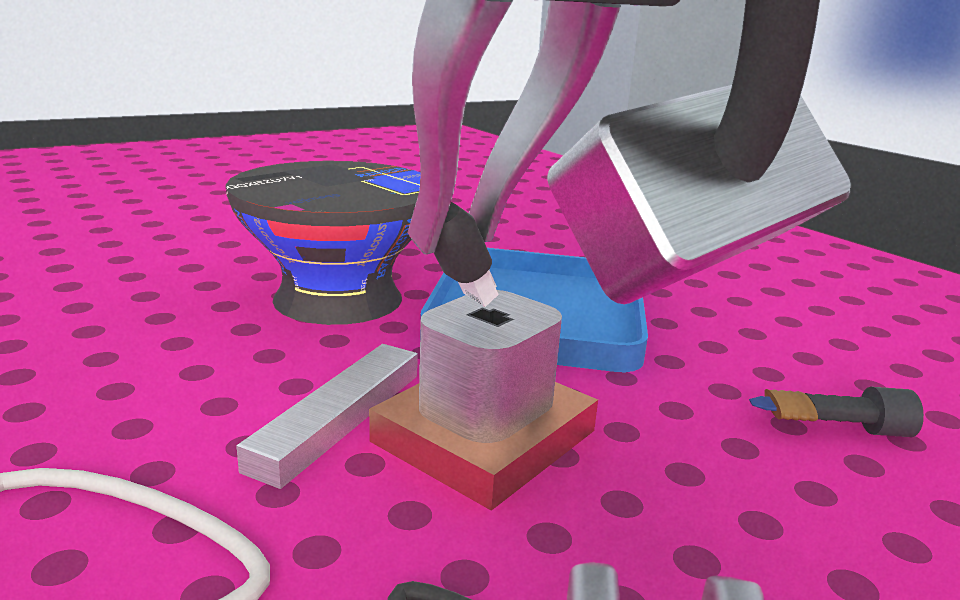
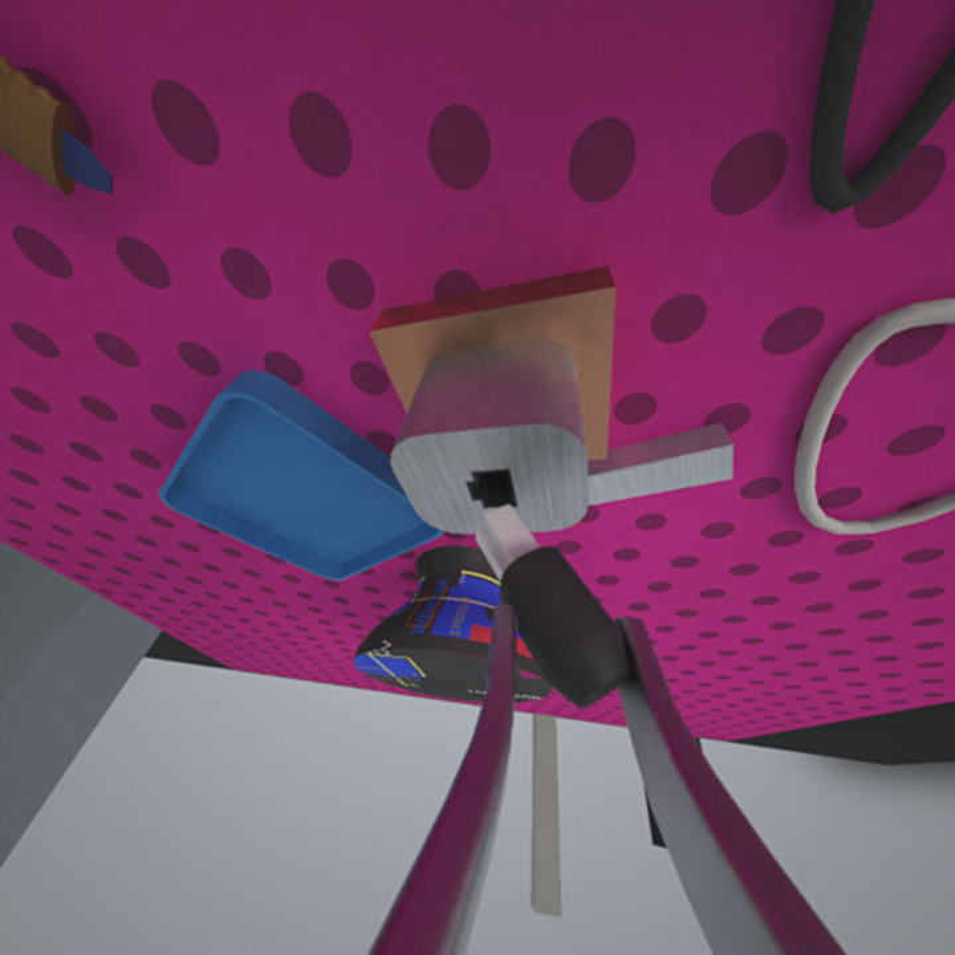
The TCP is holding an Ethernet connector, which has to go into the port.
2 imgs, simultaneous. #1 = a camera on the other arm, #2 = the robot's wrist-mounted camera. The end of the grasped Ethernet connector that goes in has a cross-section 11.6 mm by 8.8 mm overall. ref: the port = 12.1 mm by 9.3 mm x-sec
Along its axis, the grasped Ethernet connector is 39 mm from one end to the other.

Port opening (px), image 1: (489, 317)
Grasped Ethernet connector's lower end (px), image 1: (481, 294)
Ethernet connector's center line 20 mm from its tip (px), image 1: (462, 254)
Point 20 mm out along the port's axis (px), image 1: (493, 262)
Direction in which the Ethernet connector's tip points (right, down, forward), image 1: [0.31, 0.64, 0.70]
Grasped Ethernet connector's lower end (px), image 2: (496, 524)
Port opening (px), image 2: (495, 490)
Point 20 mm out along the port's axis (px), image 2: (487, 563)
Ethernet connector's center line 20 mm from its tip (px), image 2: (541, 593)
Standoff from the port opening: 7.1 mm
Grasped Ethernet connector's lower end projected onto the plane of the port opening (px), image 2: (498, 501)
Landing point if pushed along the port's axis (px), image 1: (480, 313)
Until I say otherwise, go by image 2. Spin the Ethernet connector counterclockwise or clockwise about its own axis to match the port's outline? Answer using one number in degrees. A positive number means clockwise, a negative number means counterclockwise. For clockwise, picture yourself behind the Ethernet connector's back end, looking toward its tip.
-12.0
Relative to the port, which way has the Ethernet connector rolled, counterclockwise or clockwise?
Clockwise
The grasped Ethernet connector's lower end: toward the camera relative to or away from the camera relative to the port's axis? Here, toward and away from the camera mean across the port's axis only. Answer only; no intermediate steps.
Away
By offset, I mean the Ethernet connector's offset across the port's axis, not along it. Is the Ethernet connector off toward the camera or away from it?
away
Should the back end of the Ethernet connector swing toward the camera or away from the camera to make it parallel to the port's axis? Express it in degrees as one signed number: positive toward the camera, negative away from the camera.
-7.1
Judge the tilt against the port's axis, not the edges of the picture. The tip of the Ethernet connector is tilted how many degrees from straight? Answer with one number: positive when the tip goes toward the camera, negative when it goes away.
-7.1°
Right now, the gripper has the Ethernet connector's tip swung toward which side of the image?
Left
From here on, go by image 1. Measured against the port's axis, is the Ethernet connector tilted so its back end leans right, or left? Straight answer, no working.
Left
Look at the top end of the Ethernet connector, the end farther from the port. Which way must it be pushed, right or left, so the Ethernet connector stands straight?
Right
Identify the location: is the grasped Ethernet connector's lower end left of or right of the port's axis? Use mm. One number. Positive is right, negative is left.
-3.5
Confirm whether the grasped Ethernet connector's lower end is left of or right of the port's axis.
Left
